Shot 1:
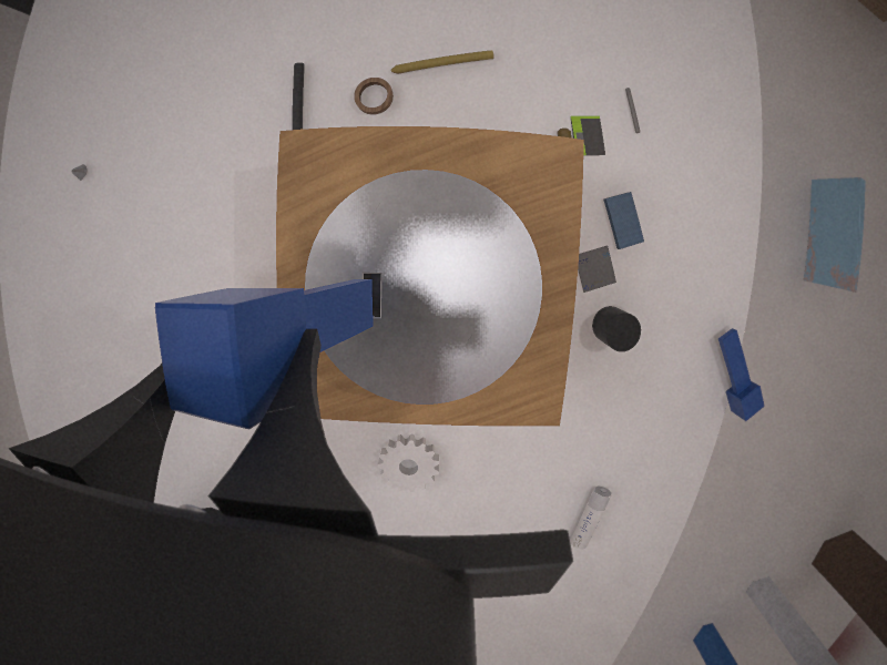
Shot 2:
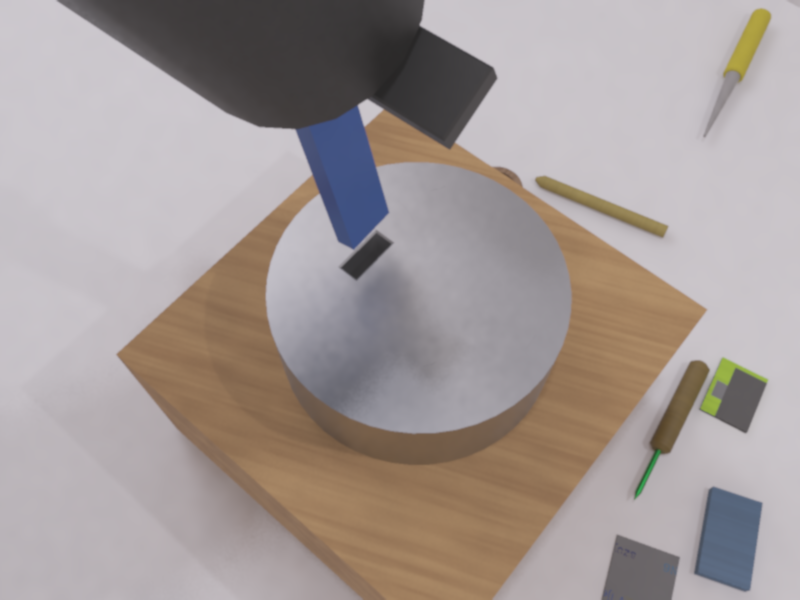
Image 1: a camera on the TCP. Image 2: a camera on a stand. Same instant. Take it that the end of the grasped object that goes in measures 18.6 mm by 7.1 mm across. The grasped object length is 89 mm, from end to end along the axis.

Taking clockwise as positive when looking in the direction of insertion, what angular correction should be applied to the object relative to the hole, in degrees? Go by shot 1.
2°
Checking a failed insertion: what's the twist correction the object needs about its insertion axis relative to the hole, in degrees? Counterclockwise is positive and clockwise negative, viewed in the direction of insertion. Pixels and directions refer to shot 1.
-2°
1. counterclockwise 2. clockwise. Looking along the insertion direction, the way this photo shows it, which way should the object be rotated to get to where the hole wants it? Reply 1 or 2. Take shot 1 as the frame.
2
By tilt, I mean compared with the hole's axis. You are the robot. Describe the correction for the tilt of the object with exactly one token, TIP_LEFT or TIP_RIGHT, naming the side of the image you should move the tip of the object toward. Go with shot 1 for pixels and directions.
TIP_LEFT
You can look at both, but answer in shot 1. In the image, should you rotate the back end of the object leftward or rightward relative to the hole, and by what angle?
Rightward, 15°
